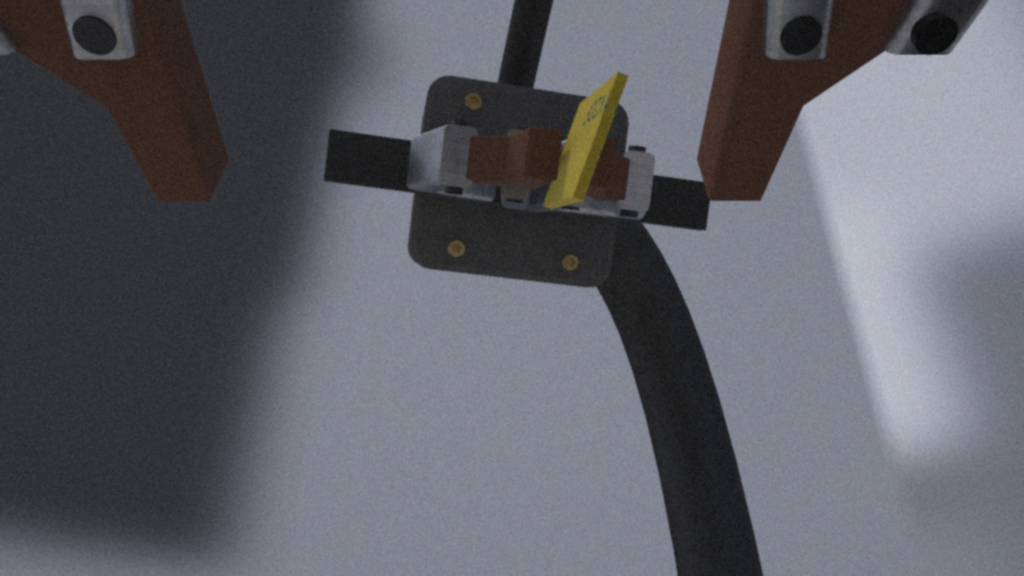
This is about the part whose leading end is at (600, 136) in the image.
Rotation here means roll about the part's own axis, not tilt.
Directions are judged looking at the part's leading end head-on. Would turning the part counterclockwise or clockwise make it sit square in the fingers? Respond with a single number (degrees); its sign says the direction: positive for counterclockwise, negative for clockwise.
13
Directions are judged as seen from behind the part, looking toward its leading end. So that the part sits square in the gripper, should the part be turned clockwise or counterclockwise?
clockwise
